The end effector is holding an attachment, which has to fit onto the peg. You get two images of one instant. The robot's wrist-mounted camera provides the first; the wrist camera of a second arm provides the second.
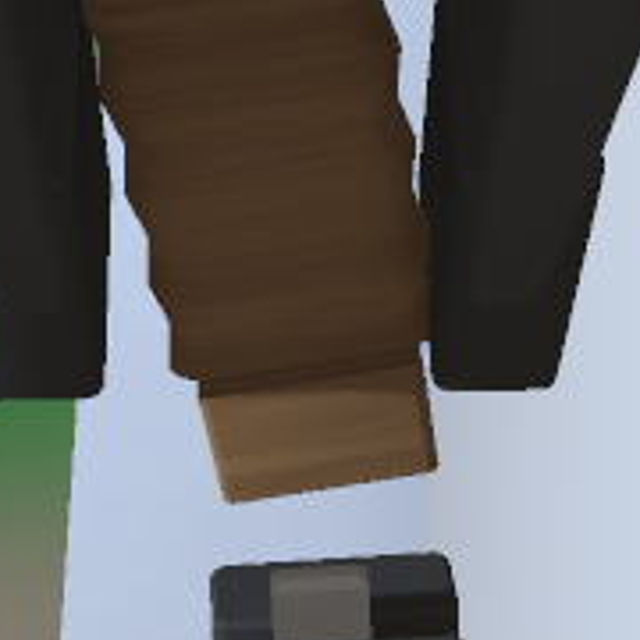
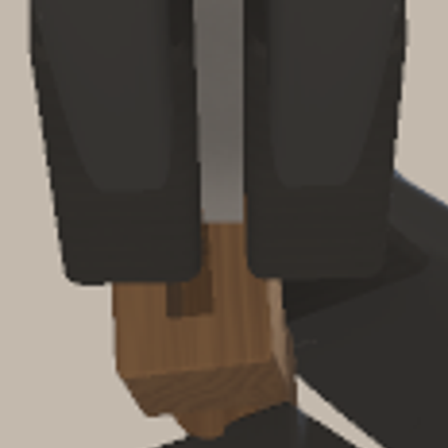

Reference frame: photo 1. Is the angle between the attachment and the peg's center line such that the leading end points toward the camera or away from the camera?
away

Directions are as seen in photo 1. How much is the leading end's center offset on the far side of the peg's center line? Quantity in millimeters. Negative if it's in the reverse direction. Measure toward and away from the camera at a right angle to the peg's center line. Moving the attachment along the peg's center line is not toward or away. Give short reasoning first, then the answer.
Photo 1: leading end at (328, 443), peg at (319, 572)
Photo 2: leading end at (187, 264), peg at (222, 181)
Let g be the gap along the axis, d the offset away from photo 1's camera, and s the offset to the right in photo 1
s ≈ 1.1 mm
In photo 1 it looks 10.2 mm out along the axis: 0.84 g + 0.54 d = 10.2
In photo 2 it looks -2.9 mm across the axis (right is positive): -1.0 d + 0.04 s = -2.9
Solving: g = 10.3 mm, d = 2.9 mm
=> 2.9

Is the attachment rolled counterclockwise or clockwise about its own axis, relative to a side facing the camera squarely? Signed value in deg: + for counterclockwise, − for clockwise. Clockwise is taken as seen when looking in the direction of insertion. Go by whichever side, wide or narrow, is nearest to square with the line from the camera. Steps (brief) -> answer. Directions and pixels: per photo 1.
Across its leading end, its midline runs from (223, 459) to (433, 426)
Square to the camera, that would run from (223, 465) to (432, 421)
So it's rolled about 5° clockwise
=> -5

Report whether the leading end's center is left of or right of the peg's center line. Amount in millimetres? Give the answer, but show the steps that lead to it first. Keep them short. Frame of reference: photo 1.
Leading end at (328, 443), peg at (319, 572)
Gap along the axis ≈ 10.3 mm
Pushed straight on, it lands at (332, 552)
Its miss has a component of 14.0 px right
Scale that way ≈ 12.22 px/mm
Offset = 14.0 / 12.22 = 1.1 mm
=> 1.1 mm right

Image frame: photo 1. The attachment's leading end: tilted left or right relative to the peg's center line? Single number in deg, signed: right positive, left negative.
8

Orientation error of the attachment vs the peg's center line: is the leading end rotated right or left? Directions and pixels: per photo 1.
right

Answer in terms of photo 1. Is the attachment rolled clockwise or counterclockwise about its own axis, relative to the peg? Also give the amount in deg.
2° clockwise

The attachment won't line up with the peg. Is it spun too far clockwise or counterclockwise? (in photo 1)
It's spun 2° too far clockwise.
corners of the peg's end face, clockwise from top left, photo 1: (279, 569), (357, 564), (359, 574), (279, 579)
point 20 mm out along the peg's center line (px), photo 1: (309, 351)
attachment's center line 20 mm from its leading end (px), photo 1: (284, 235)
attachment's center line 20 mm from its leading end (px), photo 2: (225, 346)
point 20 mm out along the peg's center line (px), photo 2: (225, 308)
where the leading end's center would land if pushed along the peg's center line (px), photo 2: (183, 196)
